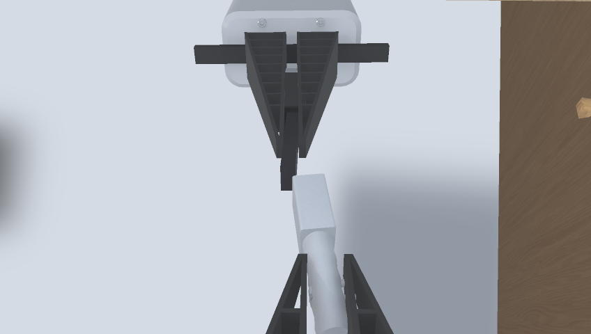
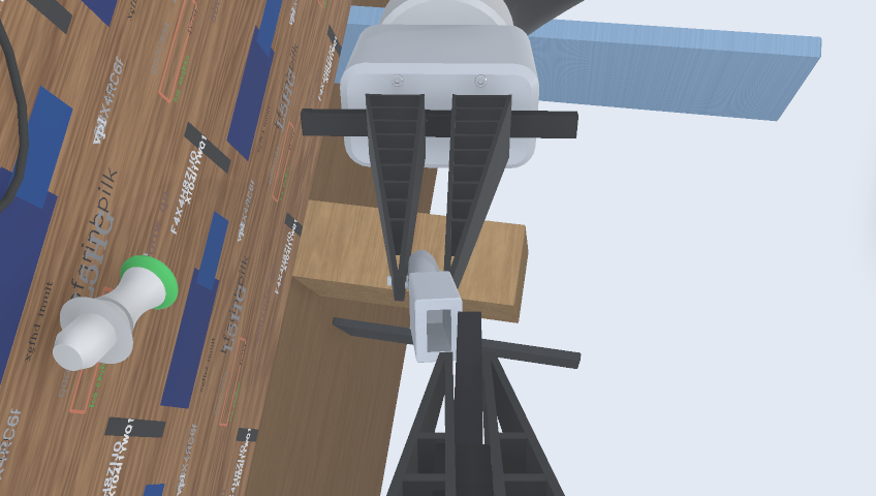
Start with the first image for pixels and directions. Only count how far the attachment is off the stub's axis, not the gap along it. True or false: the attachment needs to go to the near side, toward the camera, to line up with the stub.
True

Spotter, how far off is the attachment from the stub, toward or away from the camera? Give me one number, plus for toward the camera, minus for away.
-2 mm

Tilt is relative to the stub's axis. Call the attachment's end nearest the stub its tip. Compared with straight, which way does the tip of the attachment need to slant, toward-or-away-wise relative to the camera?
Away from the camera

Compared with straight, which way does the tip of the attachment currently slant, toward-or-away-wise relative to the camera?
Toward the camera

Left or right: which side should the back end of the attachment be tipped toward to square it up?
Left

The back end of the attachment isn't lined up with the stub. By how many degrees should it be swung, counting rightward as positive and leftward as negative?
-8.9°

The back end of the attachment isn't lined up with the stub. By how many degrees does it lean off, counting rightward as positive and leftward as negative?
+8.9°

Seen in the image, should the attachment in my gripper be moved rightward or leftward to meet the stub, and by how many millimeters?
Leftward, 7 mm

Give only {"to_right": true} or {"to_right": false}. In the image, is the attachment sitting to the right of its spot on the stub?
{"to_right": true}
